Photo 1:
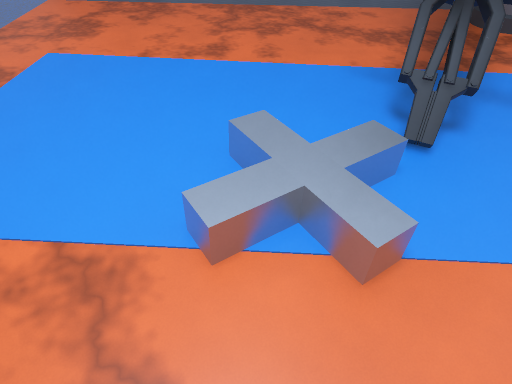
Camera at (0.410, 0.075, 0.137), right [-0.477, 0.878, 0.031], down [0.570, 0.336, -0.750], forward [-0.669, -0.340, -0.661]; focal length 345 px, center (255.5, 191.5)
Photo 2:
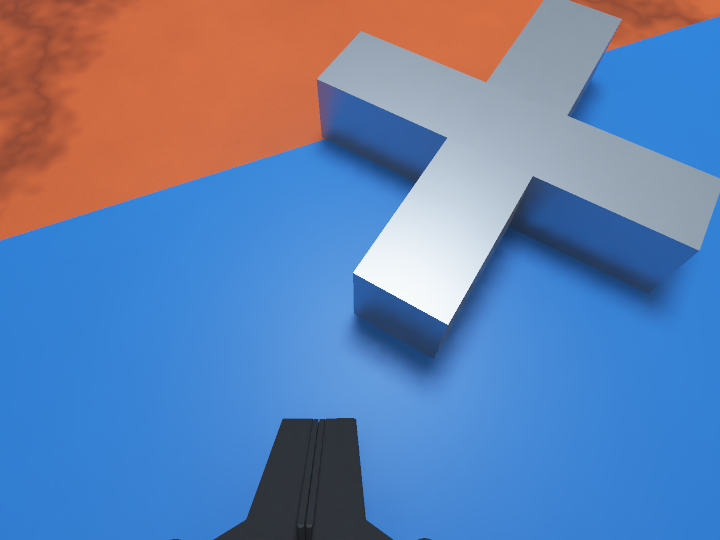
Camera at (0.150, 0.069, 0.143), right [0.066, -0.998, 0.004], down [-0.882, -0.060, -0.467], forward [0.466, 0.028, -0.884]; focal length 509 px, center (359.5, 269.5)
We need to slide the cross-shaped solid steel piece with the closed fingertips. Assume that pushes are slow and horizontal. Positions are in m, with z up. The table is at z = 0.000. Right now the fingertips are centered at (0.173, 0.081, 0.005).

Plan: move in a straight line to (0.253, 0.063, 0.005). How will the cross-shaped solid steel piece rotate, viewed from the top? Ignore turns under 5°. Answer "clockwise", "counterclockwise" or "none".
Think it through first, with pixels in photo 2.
The push goes from (319, 437) to (395, 191).
In photo 2, it goes mostly up.
The center of mass is at (497, 155). Projected to the push's height, it's at (491, 172).
The push's line passes left of the center of mass.
Pushing up, left of the center of mass, turns it clockwise.
Answer: clockwise

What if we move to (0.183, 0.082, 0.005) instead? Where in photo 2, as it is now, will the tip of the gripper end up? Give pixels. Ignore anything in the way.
(317, 396)

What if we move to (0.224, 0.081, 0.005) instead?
(336, 264)
